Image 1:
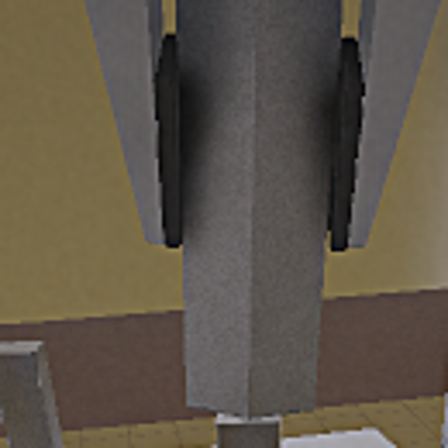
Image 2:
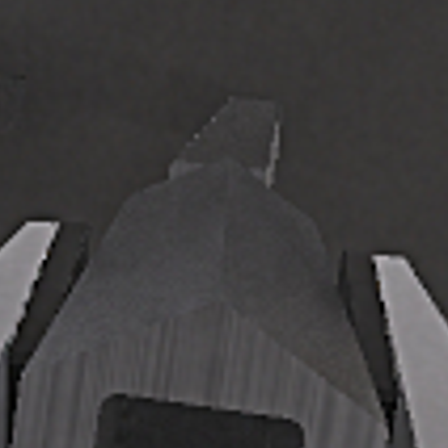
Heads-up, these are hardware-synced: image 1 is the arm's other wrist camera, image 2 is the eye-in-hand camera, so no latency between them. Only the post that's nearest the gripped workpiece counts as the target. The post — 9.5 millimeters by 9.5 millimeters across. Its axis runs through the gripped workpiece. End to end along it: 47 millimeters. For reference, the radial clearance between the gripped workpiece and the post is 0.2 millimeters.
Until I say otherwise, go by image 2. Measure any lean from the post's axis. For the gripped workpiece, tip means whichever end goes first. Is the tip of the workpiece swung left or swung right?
It's swung left.
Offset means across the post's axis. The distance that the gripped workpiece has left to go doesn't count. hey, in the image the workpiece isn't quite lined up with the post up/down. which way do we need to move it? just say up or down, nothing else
up
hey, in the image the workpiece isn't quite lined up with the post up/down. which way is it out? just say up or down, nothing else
down
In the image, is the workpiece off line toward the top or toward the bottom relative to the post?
Toward the bottom
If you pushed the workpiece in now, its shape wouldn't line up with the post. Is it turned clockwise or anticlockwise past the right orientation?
It's turned clockwise past it.
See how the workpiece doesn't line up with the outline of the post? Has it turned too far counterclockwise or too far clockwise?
clockwise
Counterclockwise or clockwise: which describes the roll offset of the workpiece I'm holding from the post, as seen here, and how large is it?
Clockwise, 3°.
